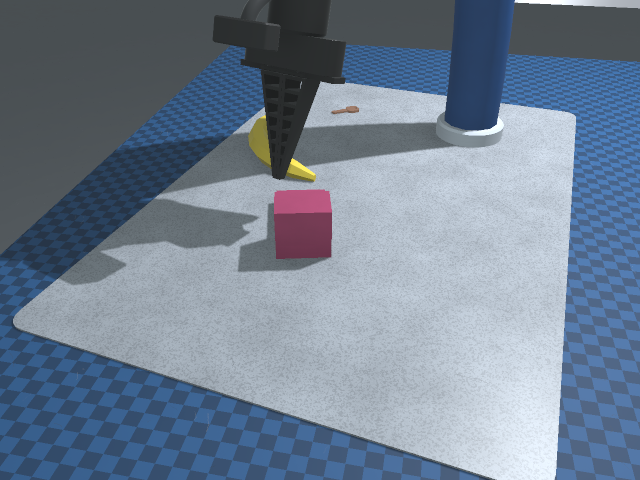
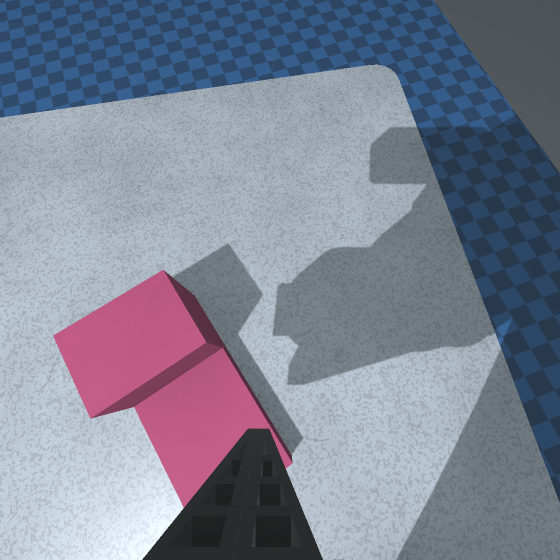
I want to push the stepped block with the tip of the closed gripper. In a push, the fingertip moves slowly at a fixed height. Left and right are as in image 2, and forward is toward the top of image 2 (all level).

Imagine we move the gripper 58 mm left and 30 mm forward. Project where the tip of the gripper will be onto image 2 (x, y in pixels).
(133, 367)

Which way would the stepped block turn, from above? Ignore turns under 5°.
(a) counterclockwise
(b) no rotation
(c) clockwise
b
